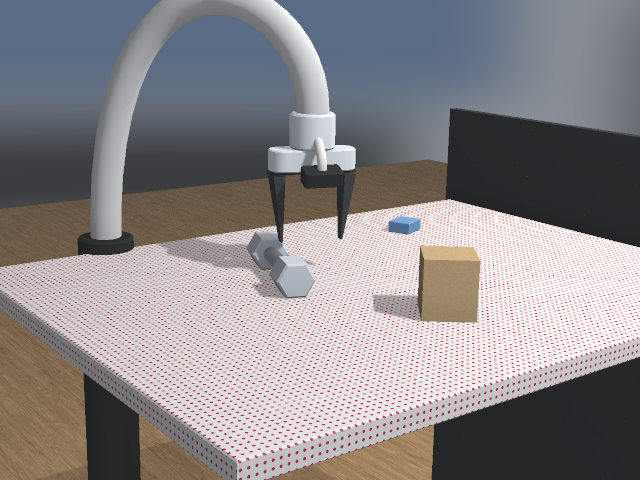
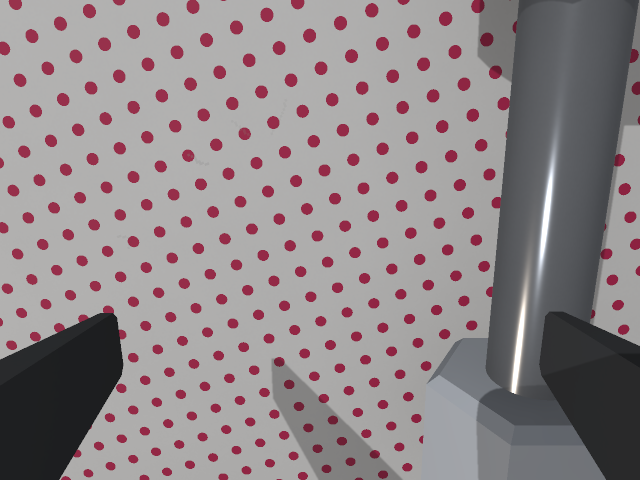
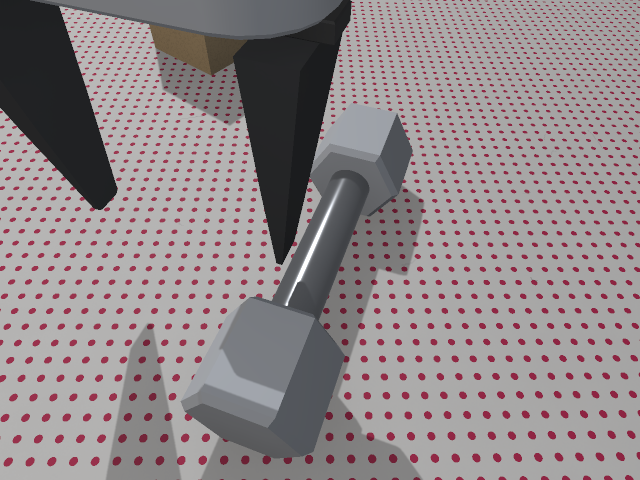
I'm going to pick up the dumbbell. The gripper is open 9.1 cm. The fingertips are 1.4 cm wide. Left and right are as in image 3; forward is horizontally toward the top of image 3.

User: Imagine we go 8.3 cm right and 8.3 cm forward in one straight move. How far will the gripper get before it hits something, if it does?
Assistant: All the way
